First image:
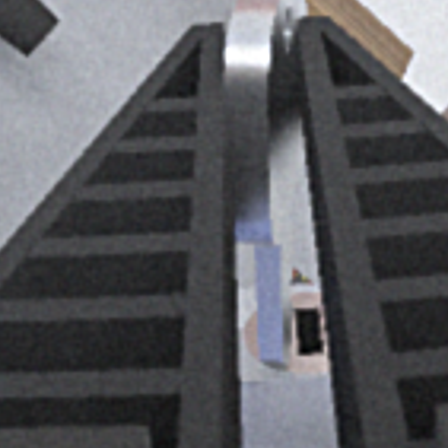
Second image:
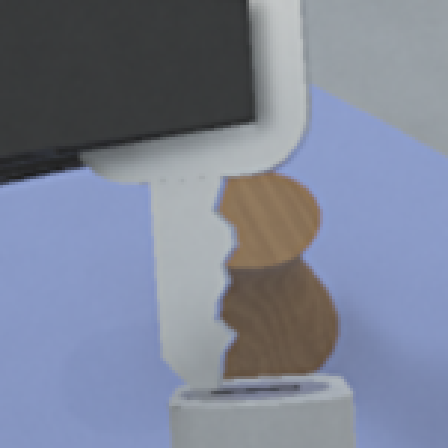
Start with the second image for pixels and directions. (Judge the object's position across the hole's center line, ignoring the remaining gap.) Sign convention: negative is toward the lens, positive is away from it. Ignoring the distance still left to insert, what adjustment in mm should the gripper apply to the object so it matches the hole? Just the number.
-3

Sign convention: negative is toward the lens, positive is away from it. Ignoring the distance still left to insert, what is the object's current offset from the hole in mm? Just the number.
3

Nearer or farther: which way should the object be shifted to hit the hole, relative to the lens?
Nearer

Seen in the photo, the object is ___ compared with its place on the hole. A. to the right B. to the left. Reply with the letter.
B

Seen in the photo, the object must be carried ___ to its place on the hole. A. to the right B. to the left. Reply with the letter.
A
